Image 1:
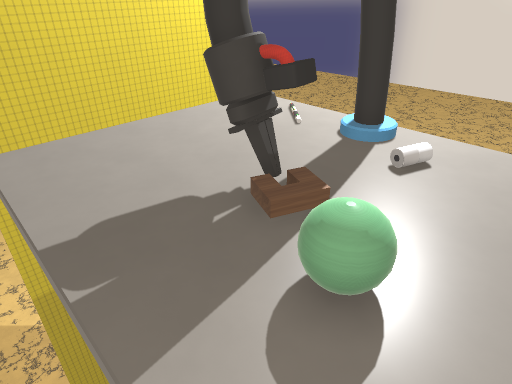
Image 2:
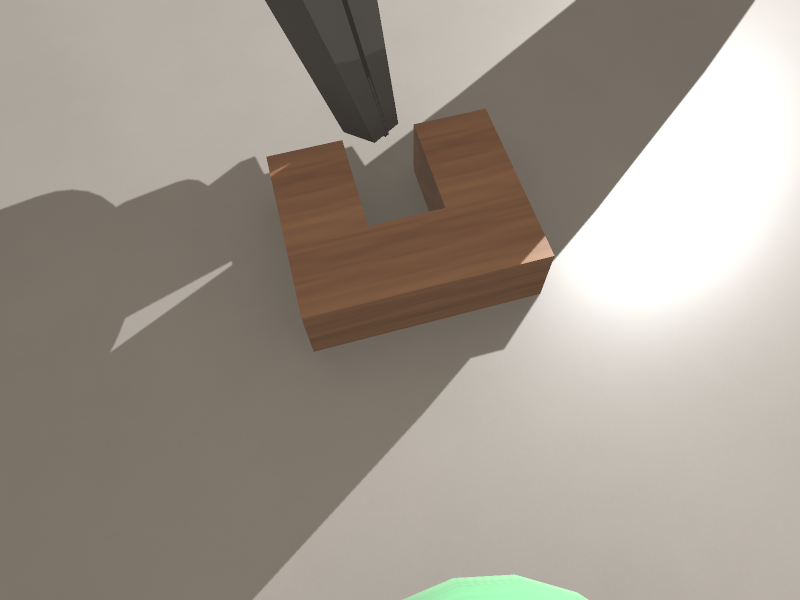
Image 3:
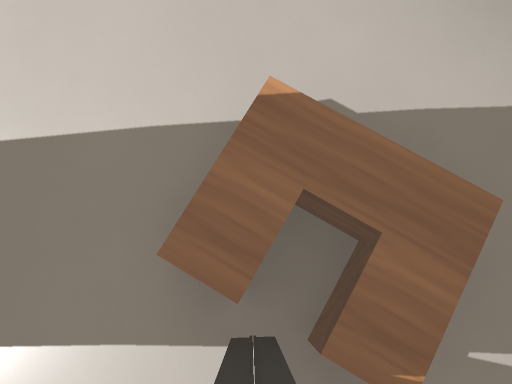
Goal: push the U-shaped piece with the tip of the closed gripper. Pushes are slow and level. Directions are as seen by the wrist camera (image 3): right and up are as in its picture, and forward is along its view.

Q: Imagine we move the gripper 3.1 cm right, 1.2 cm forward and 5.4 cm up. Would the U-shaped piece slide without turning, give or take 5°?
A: Yes

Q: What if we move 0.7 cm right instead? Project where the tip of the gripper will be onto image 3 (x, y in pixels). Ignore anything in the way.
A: (281, 363)
